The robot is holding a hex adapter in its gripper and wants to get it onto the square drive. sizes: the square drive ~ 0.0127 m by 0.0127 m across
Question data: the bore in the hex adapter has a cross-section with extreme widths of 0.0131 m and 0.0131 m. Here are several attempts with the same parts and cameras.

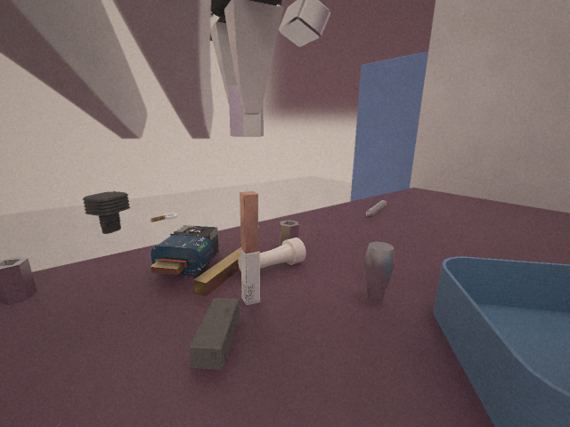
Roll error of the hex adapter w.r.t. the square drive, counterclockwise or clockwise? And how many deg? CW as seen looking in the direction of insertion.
0 degrees
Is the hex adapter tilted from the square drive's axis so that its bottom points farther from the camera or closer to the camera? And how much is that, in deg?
0 degrees
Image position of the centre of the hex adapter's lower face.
(247, 136)

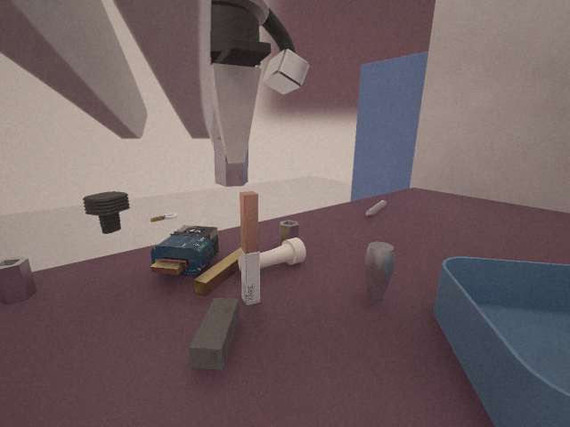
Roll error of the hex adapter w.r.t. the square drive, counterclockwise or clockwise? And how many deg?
6 degrees clockwise
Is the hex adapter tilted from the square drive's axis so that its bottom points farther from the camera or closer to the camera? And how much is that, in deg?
5 degrees farther
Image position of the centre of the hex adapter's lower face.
(231, 182)

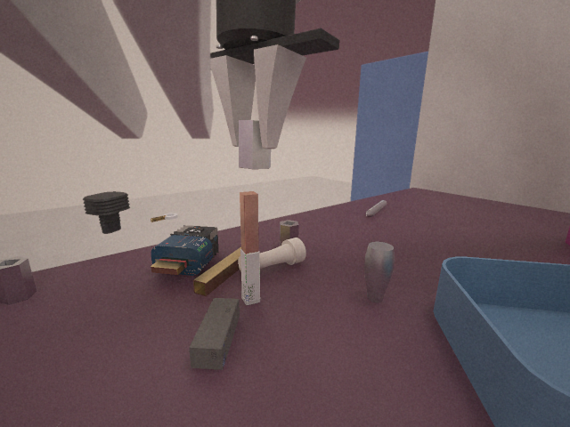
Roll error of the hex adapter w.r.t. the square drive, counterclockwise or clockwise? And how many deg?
1 degree counterclockwise
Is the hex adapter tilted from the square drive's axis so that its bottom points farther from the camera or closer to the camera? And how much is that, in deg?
2 degrees closer
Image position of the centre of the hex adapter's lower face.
(254, 167)

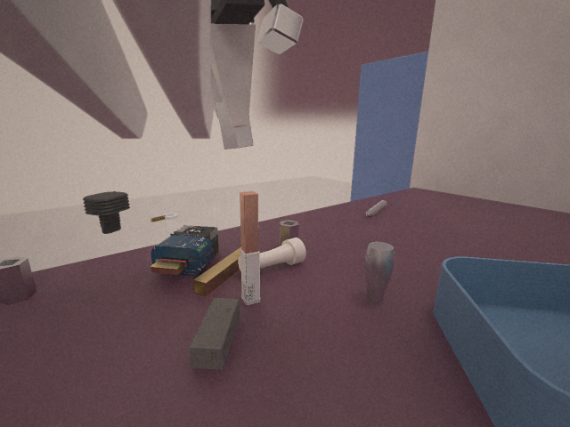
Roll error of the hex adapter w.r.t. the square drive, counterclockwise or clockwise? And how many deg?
9 degrees counterclockwise
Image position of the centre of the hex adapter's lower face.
(239, 147)

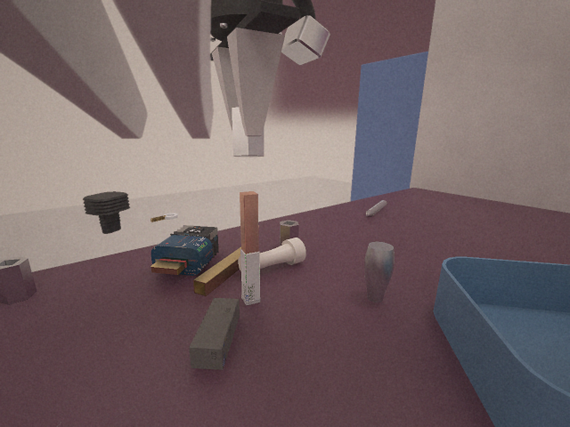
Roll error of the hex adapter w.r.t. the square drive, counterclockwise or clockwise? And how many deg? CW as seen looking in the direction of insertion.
9 degrees counterclockwise
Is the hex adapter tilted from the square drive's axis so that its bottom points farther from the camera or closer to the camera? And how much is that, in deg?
8 degrees closer
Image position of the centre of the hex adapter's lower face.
(249, 156)

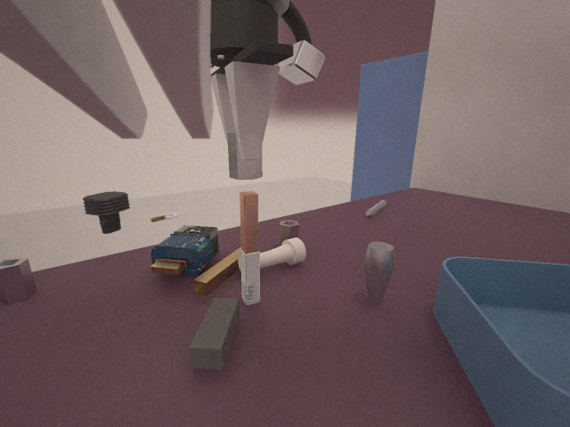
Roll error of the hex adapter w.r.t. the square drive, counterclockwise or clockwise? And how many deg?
17 degrees clockwise
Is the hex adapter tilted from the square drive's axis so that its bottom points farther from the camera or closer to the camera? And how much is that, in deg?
0 degrees
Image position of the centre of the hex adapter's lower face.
(246, 177)

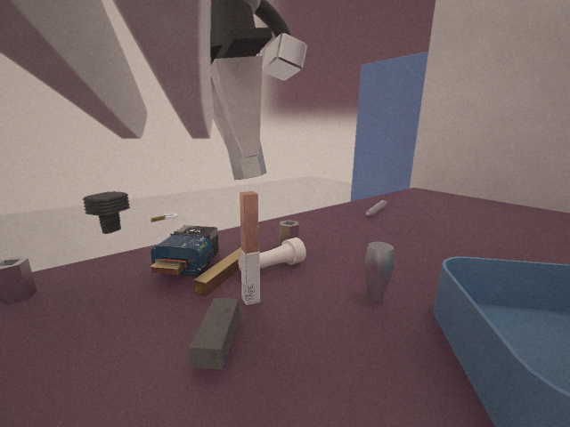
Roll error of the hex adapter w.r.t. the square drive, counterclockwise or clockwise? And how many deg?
10 degrees clockwise
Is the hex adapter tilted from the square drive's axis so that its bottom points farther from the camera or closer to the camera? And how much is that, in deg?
4 degrees closer
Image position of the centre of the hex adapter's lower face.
(250, 176)

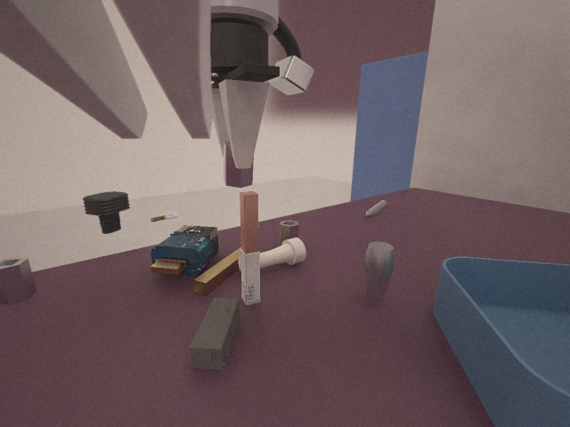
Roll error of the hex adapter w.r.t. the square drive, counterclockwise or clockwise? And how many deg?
24 degrees counterclockwise
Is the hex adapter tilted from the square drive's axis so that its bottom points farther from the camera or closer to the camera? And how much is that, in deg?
9 degrees farther
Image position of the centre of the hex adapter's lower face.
(237, 182)
